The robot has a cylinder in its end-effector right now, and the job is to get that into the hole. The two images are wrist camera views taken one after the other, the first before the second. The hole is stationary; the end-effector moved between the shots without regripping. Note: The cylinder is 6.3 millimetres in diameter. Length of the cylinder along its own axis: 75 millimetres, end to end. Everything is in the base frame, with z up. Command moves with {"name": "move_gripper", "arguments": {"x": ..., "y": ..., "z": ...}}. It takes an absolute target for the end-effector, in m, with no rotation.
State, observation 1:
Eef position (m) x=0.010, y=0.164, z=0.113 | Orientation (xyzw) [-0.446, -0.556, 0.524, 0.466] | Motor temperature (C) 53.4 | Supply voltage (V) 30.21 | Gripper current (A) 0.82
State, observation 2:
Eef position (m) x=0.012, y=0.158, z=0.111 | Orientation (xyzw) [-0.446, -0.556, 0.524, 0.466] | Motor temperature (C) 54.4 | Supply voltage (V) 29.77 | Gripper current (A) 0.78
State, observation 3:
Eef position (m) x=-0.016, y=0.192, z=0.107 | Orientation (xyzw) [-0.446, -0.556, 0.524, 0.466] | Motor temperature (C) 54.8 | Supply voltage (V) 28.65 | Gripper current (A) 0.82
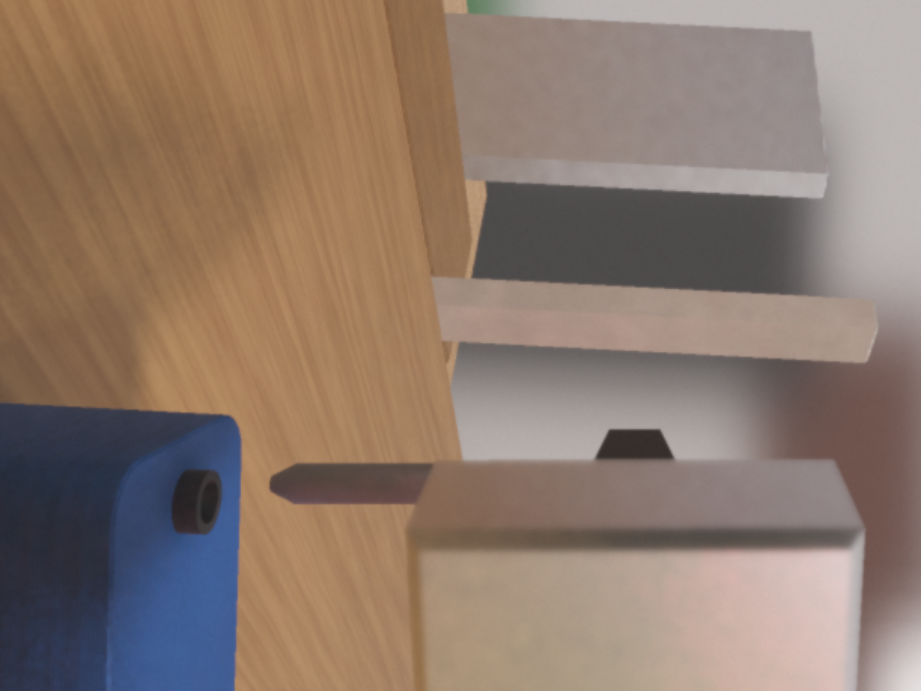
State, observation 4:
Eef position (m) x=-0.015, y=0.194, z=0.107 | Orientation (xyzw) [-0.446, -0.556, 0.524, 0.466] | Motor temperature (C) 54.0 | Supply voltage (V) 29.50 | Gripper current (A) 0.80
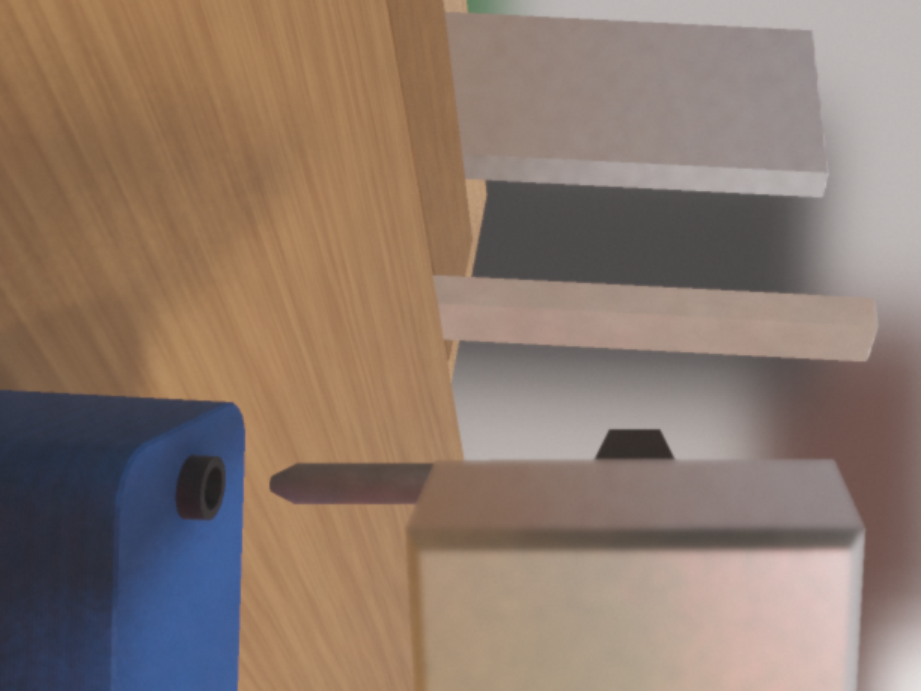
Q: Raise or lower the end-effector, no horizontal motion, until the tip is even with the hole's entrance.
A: {"name": "move_gripper", "arguments": {"x": -0.015, "y": 0.194, "z": 0.099}}
